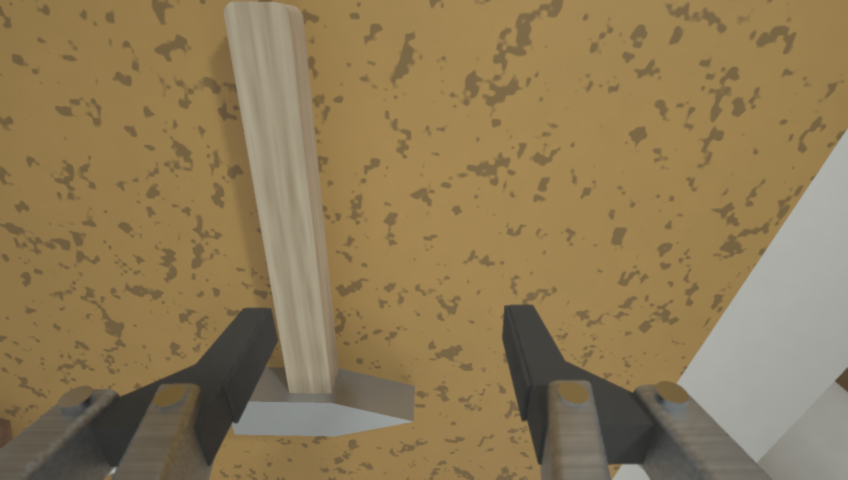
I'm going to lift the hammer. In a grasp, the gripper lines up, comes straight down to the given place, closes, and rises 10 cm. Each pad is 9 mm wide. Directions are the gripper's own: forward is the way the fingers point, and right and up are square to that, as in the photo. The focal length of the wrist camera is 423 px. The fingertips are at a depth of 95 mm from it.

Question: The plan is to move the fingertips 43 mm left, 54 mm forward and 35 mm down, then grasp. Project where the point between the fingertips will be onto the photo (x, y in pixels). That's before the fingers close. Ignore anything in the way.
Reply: (291, 310)

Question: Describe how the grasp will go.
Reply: The fingers miss it, and close on air.

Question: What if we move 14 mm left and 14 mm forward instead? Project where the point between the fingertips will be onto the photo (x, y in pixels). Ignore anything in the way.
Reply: (339, 290)

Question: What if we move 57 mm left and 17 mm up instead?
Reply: (110, 259)

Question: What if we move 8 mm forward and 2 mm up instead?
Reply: (391, 296)

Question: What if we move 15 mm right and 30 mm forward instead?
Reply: (449, 258)

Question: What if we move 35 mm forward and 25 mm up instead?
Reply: (394, 170)

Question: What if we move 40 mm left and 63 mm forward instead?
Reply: (292, 215)
